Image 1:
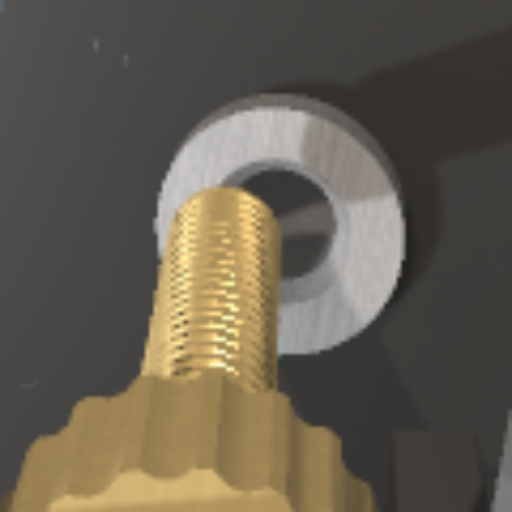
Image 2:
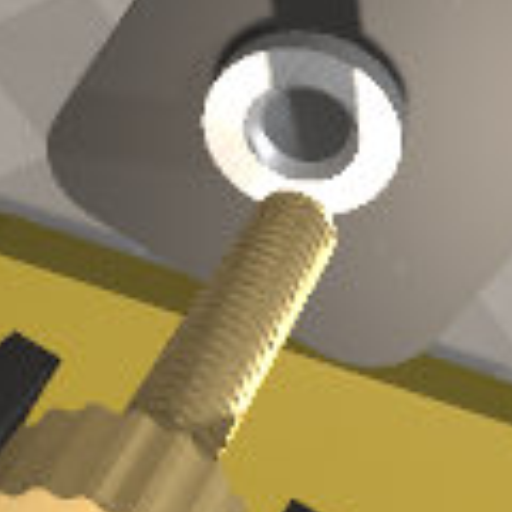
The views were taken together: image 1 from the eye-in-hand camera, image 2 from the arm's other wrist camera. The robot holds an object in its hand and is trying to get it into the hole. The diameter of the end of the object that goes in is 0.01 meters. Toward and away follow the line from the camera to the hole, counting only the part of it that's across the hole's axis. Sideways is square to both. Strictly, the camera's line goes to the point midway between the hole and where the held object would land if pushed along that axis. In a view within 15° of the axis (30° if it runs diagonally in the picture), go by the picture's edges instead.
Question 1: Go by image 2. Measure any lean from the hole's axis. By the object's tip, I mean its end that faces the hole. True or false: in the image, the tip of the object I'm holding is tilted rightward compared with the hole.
True
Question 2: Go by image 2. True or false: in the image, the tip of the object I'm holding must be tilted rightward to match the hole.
False
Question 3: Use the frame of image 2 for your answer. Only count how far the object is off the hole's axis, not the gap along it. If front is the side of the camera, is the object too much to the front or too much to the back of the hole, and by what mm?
Too much to the back, 4 mm.
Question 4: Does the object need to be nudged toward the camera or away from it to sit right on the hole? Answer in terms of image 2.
Toward it
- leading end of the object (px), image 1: [223, 238]
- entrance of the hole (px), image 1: [278, 231]
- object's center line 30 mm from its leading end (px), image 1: [201, 453]
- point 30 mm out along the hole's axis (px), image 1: [225, 420]
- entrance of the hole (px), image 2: [301, 133]
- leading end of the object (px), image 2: [295, 225]
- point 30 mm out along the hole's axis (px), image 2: [221, 323]
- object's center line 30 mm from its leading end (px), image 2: [177, 424]
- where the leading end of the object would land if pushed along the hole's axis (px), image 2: [317, 169]
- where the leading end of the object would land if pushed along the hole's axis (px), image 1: [241, 189]
